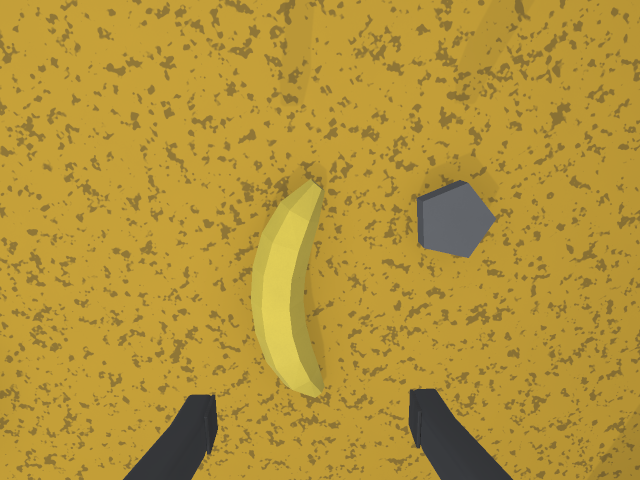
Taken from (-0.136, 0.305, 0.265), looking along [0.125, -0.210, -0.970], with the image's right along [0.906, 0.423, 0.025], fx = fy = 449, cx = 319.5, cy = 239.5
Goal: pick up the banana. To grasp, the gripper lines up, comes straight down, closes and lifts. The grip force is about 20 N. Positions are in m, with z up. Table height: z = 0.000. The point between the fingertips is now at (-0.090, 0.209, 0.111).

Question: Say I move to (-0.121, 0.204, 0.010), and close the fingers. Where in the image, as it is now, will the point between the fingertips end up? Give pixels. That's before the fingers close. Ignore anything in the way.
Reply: (260, 293)

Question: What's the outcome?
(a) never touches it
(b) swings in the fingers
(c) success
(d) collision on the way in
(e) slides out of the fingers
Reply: c

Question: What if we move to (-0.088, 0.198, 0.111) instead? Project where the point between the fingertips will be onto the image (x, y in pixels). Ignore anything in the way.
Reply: (306, 433)

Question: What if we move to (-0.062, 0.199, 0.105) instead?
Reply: (364, 443)

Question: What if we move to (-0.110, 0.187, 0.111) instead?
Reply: (243, 434)

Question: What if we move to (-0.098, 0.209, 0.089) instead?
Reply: (296, 372)
